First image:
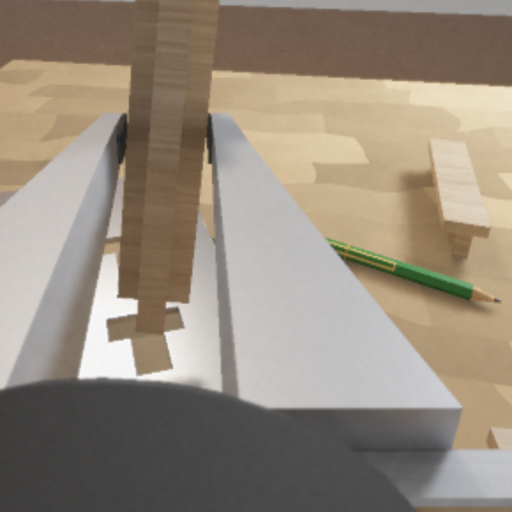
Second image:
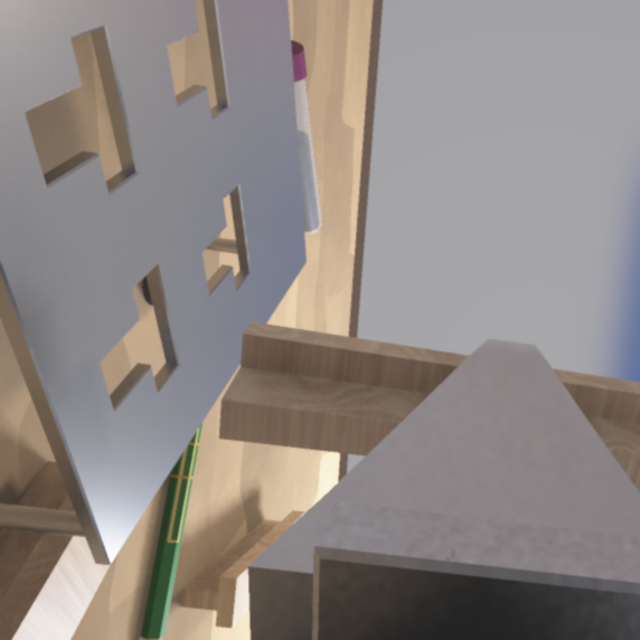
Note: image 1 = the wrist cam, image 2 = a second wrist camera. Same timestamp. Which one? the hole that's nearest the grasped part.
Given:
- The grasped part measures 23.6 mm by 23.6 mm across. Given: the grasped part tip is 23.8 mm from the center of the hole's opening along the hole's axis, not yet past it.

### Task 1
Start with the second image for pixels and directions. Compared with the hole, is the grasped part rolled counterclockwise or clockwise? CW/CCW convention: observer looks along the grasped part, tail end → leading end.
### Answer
Clockwise
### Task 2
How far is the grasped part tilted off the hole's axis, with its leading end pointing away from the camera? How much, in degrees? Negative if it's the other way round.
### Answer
-10.5
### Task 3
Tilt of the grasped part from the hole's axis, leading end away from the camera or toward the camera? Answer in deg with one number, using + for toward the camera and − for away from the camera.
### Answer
10.5
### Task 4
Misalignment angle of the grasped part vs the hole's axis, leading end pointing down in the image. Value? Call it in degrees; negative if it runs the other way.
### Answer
-0.7
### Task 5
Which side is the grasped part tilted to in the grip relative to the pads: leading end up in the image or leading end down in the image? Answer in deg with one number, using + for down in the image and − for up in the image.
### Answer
-5.1
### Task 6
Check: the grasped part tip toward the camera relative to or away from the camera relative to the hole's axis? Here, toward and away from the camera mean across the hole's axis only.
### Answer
Toward
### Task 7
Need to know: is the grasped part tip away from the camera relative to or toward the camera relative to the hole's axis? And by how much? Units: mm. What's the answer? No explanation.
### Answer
7.6 mm toward
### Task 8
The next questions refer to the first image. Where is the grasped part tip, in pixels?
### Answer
(152, 309)
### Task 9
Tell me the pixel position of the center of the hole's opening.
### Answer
(148, 340)
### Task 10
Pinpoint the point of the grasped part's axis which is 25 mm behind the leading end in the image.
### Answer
(157, 237)
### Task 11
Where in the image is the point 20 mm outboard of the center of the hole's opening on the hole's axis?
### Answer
(146, 296)
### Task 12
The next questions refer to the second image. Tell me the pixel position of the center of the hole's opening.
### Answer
(140, 349)
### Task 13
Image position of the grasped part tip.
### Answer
(234, 393)
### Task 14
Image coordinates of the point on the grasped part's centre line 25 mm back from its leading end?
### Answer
(357, 409)
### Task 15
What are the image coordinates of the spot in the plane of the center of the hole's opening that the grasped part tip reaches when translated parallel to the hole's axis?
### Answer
(116, 378)
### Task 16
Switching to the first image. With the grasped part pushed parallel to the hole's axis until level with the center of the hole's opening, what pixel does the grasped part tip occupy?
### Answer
(154, 363)
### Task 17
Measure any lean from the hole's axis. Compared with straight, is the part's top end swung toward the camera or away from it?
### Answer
The top end is swung away from the camera.
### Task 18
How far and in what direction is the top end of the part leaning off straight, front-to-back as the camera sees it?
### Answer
8.6° away from the camera
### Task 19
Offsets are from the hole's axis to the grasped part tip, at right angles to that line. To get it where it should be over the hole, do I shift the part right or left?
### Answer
left
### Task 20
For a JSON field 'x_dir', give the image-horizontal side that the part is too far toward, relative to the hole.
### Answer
right
